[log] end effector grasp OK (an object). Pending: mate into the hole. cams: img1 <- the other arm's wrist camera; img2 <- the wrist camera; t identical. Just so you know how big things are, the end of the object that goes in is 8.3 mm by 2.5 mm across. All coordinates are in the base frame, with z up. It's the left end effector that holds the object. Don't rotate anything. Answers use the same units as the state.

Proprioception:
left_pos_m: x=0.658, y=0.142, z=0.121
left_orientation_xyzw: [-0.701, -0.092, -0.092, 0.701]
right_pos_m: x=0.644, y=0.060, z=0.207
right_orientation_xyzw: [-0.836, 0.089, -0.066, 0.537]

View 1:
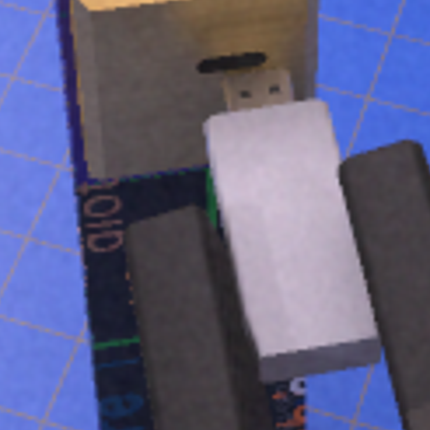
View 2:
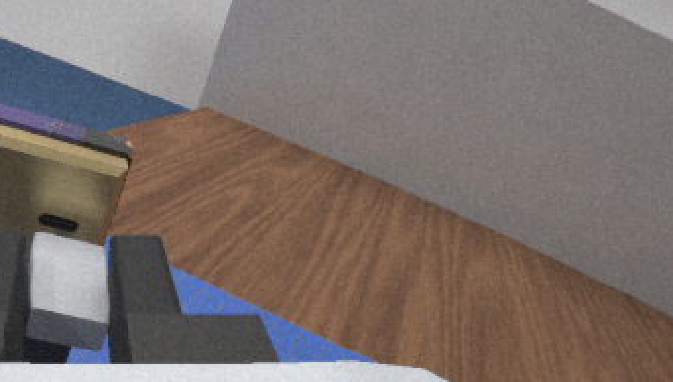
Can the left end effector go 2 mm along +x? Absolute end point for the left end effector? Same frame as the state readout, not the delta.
x=0.660, y=0.142, z=0.121
